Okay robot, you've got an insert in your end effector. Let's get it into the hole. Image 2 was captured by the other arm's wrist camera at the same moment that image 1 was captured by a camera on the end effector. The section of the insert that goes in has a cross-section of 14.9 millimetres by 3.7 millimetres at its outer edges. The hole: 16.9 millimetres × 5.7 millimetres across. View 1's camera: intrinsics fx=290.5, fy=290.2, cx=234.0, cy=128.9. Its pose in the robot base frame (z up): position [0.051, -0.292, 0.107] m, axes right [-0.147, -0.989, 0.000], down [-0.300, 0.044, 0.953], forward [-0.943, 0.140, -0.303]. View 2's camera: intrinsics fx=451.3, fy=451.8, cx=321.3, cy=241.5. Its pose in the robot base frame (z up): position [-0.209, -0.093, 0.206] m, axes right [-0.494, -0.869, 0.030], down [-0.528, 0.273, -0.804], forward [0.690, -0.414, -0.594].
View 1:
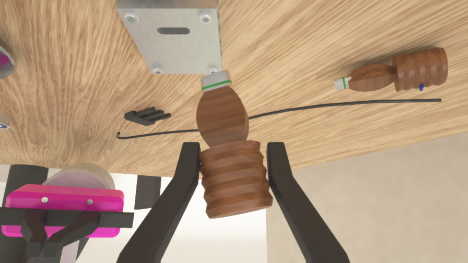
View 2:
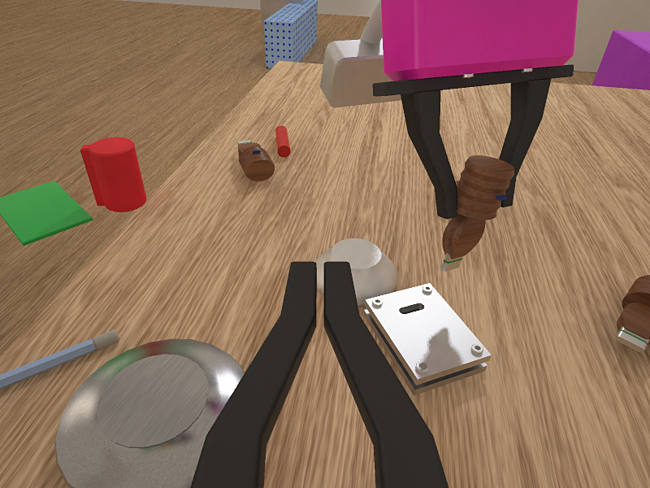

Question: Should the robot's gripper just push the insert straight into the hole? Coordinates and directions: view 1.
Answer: Not yet. Swing the insert's rear end 10 degrees to the left and 4 degrees further from the camera, pivoting on its tip. Turn it 13 degrees clockwise, as seen from its rear end. Move the insert 21.1 mm to the left and 4.0 mm further from the camera. Then slide it straight in.
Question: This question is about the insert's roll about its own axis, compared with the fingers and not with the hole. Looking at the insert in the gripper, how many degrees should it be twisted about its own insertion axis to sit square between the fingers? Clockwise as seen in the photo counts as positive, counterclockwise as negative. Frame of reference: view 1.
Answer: 13°
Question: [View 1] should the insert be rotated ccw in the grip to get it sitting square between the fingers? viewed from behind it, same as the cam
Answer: no
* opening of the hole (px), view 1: (173, 30)
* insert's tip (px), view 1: (214, 74)
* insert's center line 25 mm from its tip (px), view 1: (223, 122)
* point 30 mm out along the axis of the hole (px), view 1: (169, 83)
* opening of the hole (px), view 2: (411, 308)
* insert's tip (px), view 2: (449, 267)
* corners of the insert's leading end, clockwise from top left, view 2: (439, 268), (455, 264), (459, 267), (444, 271)
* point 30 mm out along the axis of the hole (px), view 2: (419, 270)
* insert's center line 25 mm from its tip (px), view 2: (464, 231)
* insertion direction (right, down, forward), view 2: [-0.03, 0.80, 0.59]
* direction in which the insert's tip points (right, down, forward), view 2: [-0.19, 0.85, 0.49]
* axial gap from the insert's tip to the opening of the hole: 25.5 mm
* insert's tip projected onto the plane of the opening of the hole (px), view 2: (441, 299)
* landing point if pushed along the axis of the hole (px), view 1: (215, 30)
